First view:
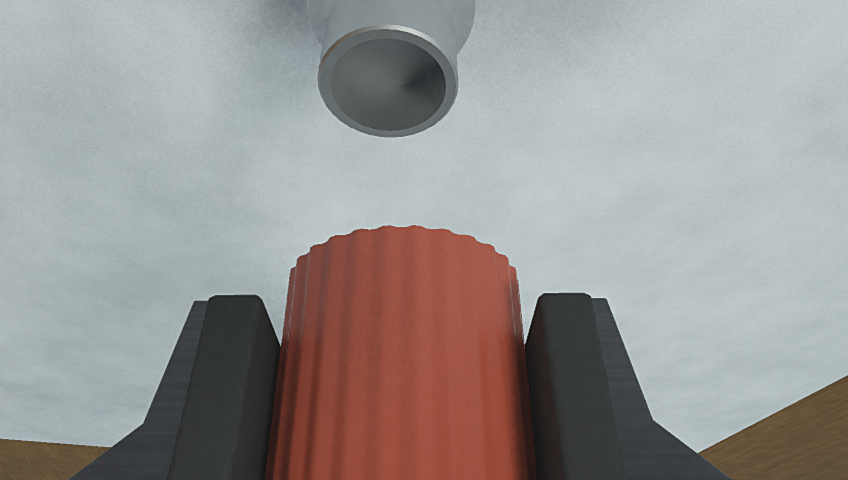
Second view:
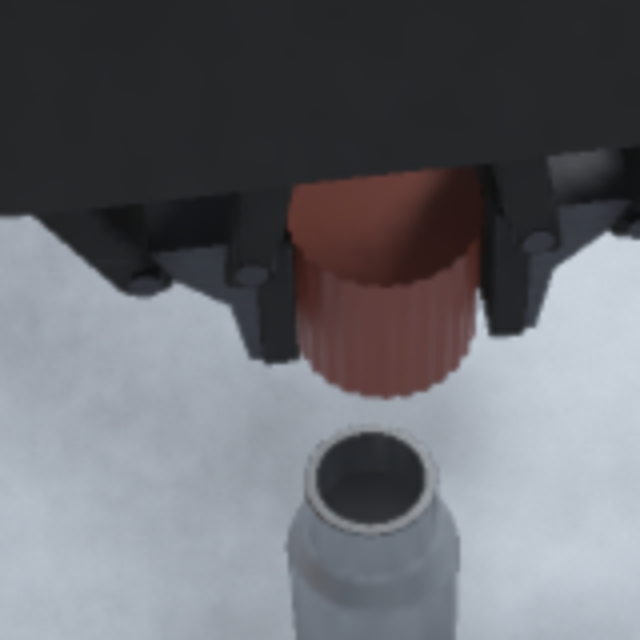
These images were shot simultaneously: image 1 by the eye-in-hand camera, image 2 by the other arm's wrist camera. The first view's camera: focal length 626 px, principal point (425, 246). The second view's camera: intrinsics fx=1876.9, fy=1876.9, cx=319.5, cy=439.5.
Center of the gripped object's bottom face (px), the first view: (404, 288)
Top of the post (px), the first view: (388, 88)
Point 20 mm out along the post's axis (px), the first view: (384, 174)
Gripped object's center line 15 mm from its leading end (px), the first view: (403, 402)
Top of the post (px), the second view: (370, 477)
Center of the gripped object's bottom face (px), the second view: (384, 321)
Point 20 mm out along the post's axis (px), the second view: (368, 412)
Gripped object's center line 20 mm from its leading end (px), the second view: (384, 247)
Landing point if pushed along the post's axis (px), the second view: (387, 466)
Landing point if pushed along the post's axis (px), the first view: (407, 78)
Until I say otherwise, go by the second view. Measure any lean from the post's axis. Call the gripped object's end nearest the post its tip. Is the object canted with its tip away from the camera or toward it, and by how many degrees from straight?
Tip away from the camera, 4°
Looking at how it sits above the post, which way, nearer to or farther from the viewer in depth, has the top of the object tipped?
Toward the viewer
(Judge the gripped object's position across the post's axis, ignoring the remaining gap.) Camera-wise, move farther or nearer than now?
Nearer
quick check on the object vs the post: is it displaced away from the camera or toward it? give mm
away from the camera, 2 mm
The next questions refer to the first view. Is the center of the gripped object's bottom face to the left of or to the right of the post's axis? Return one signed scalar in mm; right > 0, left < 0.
3
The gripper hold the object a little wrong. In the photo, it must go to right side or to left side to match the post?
Left side
